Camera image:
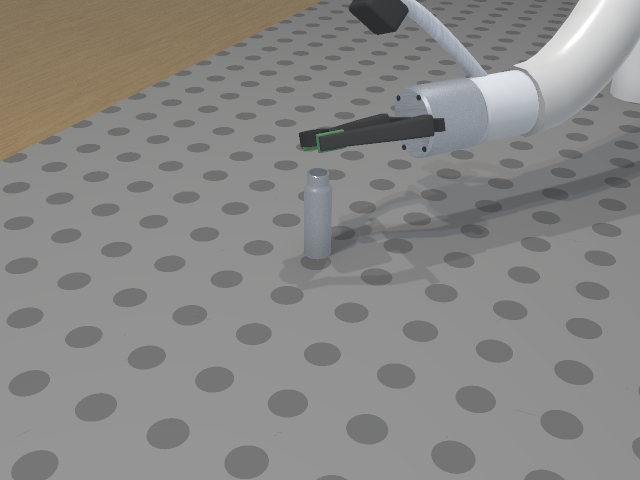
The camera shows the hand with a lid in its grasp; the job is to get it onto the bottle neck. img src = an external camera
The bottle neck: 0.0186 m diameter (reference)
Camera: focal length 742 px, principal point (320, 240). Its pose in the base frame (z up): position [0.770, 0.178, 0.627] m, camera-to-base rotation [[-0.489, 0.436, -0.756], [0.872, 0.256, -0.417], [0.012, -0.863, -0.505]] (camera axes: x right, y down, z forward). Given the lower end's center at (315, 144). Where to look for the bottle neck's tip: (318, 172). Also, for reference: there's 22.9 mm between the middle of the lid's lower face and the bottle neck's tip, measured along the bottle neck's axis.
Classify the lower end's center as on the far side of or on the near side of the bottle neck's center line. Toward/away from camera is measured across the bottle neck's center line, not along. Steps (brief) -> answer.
Lower end at (315, 144), bottle neck at (318, 172)
Gap along the axis ≈ 22.9 mm
Pushed straight on, it lands at (315, 169)
Its miss has a component of 2.7 px to the far side
Scale that way ≈ 0.5 px/mm
Offset = 2.7 / 0.5 = 5.4 mm
So: Far side
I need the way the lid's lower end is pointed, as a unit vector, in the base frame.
[0.17, 0.27, -0.95]
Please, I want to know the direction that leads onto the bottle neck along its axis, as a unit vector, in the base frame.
[0.00, 0.00, -1.00]
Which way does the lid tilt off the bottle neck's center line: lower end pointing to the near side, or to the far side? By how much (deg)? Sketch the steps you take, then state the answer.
If it were straight, the lid would be seen about 67° from end-on
It's seen about 83° from end-on
Its rear end leans 83 - 67 = 16° to the far side, so its lower end points to the near side
So: Near side, 16 deg
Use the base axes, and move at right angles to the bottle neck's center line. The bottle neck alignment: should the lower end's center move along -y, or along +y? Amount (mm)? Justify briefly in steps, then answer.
Move right ≈ 2.4 mm, along [-0.49, 0.87, 0.00]
Move to the far side ≈ -5.4 mm, along [-0.87, -0.49, 0.00]
y: 2.4 × 0.87 + -5.4 × -0.49 = 4.7 mm
So: +y, 4.7 mm
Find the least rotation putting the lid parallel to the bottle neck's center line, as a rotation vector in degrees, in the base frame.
[-16, 10, 0]
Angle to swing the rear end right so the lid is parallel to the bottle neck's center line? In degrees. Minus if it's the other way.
9
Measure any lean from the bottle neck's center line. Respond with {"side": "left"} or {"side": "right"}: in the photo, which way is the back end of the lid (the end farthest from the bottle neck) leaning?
{"side": "left"}
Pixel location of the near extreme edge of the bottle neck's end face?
(318, 177)
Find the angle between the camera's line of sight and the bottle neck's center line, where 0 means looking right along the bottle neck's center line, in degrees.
65 deg
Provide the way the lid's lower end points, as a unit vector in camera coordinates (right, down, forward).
[0.14, 0.96, 0.24]
